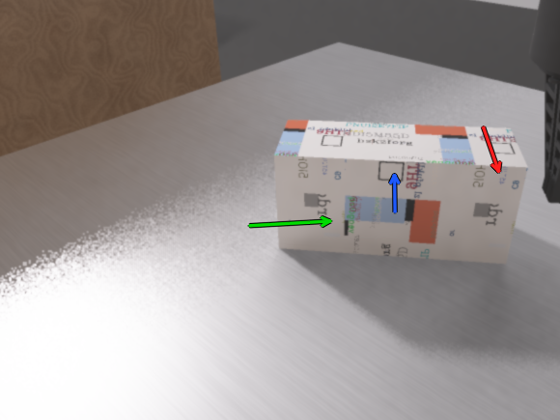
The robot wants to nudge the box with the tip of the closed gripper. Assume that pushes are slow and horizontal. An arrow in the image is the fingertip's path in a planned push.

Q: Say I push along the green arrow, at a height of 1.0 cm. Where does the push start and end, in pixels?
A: From [249, 225] to [329, 221]

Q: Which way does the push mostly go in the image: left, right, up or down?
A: right

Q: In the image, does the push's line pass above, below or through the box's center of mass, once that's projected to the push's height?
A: Through it

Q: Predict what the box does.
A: It slides along with almost no turn.
